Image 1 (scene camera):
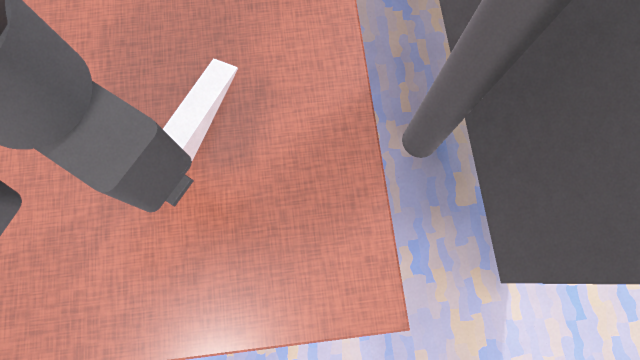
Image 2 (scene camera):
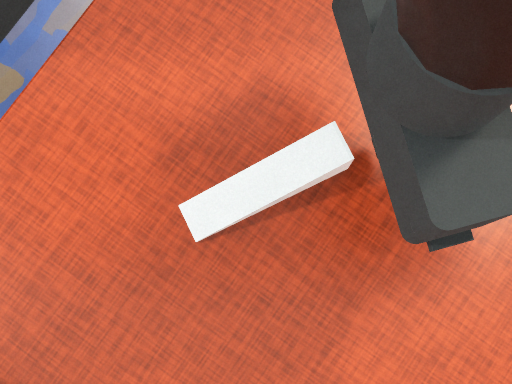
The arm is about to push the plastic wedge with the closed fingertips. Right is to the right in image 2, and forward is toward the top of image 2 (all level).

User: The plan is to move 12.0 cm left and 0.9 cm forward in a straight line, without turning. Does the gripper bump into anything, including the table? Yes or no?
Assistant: Yes
